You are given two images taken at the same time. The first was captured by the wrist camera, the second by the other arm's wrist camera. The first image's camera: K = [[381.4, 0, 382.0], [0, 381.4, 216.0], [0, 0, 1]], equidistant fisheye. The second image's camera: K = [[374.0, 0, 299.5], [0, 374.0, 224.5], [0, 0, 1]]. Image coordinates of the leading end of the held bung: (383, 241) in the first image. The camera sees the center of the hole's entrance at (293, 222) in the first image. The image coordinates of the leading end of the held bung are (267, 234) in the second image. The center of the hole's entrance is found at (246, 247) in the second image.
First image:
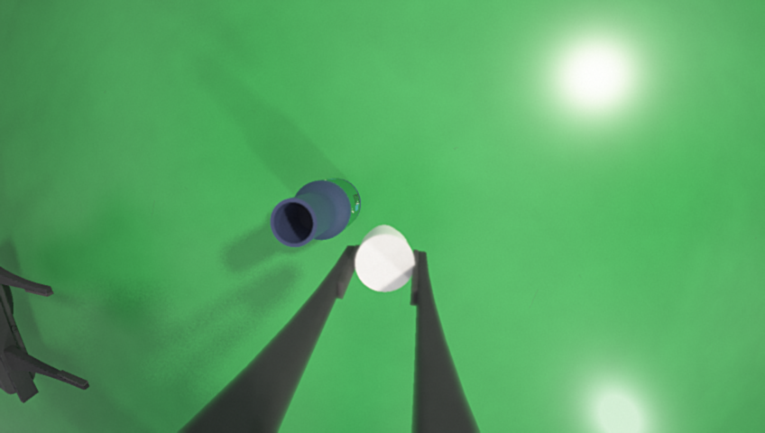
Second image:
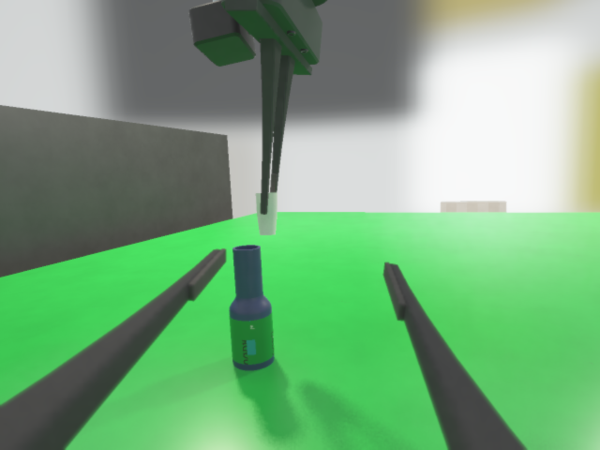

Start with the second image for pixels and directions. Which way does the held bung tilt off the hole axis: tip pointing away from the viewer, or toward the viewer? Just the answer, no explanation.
Toward

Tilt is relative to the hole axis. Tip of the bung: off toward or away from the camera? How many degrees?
Toward, 4.9°

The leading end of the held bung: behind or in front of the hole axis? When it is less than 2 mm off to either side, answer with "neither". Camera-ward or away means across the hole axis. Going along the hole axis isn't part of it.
Behind

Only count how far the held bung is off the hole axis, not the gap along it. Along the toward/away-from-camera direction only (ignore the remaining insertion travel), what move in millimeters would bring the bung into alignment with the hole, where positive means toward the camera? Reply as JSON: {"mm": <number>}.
{"mm": 27.8}

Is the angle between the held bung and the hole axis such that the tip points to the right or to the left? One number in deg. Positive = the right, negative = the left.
-1.6

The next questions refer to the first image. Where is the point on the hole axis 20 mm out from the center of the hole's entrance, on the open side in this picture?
(271, 232)

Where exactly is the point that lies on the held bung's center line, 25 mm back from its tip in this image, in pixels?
(384, 260)

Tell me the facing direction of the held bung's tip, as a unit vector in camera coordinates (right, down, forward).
[-0.01, -0.13, 0.99]

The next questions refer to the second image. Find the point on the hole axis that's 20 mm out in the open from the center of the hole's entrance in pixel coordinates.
(244, 214)

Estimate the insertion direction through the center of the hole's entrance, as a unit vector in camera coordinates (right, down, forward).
[0.04, 0.99, 0.14]

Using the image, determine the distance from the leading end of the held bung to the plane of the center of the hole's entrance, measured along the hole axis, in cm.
0.24 cm

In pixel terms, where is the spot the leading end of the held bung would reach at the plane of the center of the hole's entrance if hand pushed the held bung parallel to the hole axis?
(267, 238)

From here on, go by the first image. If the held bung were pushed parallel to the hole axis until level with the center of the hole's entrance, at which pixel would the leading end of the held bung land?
(384, 240)

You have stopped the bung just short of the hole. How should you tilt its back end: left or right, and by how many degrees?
Left, 5.1°

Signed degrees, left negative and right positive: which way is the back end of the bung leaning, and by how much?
+5.1°
